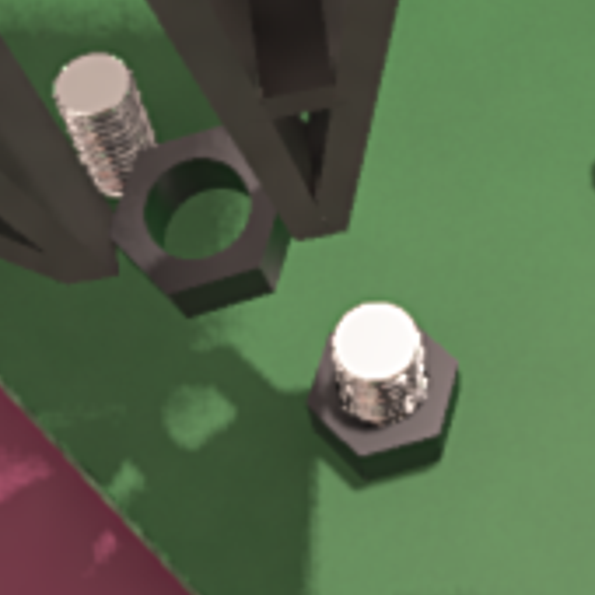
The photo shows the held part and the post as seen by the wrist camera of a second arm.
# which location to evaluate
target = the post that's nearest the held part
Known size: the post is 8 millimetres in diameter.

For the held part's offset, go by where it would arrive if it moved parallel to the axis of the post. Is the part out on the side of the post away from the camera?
Yes
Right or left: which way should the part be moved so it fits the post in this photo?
right
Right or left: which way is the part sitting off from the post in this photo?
left
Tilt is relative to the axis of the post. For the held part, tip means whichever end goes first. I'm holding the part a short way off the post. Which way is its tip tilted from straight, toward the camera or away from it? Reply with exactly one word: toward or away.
away
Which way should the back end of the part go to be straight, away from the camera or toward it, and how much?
Away from the camera, 8 degrees.
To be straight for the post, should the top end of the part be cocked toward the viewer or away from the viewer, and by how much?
Away from the viewer, 8°
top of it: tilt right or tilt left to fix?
right
